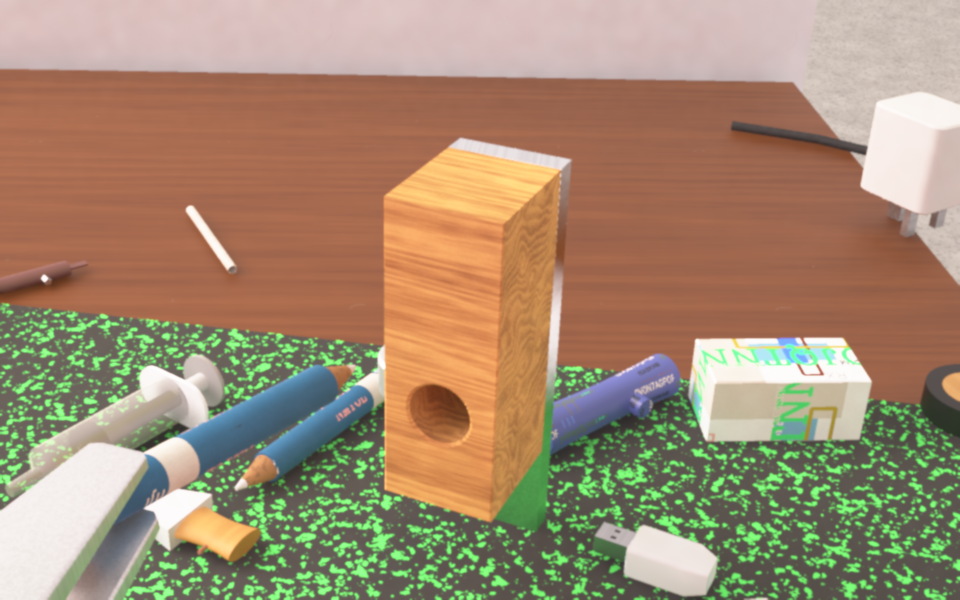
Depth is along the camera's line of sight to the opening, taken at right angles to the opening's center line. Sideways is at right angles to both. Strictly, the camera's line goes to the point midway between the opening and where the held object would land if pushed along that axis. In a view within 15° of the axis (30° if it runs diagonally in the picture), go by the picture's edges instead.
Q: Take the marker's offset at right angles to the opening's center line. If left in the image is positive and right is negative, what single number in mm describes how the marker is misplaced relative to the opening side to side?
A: +26.7 mm
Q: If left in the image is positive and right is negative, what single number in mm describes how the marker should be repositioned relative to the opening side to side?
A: -26.7 mm
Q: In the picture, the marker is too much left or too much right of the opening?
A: Too much left
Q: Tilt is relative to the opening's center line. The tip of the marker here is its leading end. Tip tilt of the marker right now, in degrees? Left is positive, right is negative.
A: -10°
